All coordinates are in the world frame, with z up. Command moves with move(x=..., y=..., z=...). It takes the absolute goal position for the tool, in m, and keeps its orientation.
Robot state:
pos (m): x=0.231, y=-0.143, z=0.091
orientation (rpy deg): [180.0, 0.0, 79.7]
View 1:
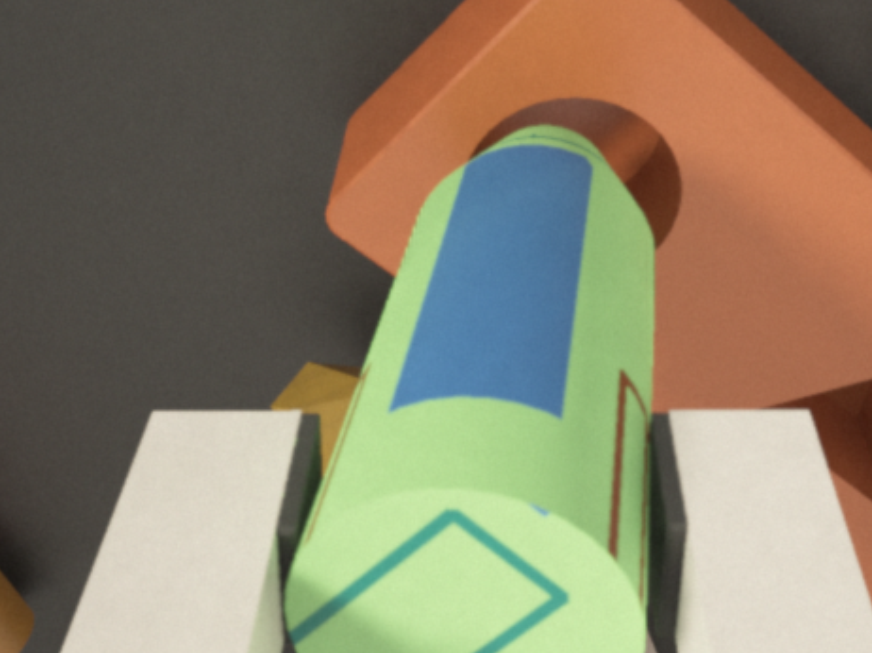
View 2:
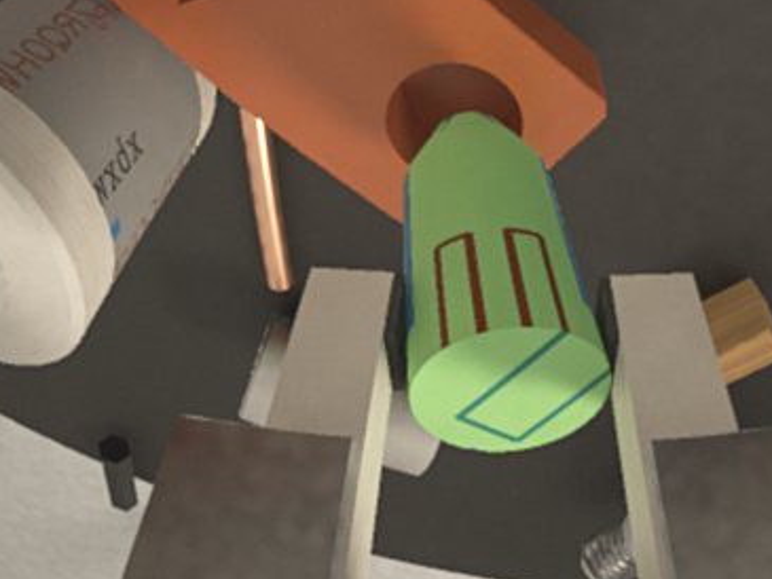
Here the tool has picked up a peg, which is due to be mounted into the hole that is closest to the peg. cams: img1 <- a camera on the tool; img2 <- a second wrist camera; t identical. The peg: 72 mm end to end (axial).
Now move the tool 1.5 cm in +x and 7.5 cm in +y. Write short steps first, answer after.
Now at x=0.231, y=-0.143, z=0.091
Move by x=0.015, y=0.075, z=0.000
x: 0.231 + 0.015 = 0.246
y: -0.143 + 0.075 = -0.068
z: 0.091 + 0.000 = 0.091
Answer: move(x=0.246, y=-0.068, z=0.091)
